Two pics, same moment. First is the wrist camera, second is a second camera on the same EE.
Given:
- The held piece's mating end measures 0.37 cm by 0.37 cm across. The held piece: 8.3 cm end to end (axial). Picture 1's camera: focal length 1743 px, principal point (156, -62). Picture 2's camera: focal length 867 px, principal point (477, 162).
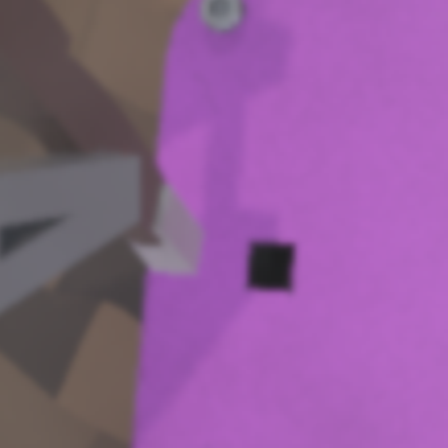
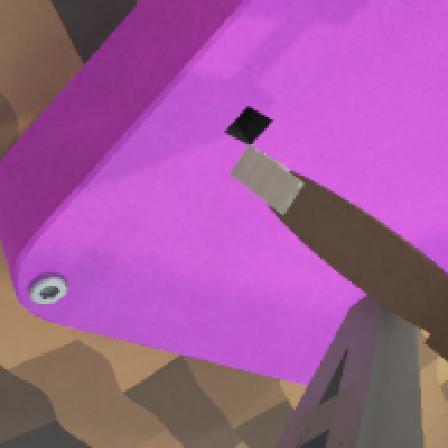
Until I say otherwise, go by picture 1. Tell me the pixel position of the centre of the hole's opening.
(270, 266)

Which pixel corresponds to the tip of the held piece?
(179, 252)

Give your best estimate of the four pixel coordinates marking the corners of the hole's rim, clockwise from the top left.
(249, 240), (295, 243), (292, 292), (245, 289)

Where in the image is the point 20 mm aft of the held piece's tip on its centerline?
(100, 152)

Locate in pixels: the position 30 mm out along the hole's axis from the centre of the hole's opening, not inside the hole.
(147, 228)

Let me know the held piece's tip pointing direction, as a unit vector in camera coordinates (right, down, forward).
[0.30, 0.51, 0.80]

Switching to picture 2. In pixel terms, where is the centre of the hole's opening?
(249, 126)

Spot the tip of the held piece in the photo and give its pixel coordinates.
(251, 164)

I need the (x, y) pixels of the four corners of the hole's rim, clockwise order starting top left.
(248, 106), (273, 120), (250, 145), (224, 132)

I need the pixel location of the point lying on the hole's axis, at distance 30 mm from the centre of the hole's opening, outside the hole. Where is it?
(356, 304)

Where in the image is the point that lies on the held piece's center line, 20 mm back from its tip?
(364, 249)

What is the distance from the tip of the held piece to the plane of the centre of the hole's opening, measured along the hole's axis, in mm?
10.3

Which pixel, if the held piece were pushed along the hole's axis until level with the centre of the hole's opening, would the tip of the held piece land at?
(219, 110)

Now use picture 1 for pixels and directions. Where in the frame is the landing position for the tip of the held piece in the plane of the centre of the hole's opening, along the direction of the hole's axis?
(219, 263)

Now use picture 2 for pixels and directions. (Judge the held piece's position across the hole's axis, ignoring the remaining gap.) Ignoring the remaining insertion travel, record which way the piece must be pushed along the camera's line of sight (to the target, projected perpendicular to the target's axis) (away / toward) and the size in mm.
Away, 4.3 mm

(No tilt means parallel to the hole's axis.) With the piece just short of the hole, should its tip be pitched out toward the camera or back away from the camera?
Out toward the camera

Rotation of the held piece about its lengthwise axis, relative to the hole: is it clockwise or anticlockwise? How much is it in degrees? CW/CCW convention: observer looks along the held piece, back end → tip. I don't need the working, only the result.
1 degree clockwise

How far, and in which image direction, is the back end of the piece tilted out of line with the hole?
15° to the right

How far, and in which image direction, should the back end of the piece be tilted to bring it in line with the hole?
15° to the left
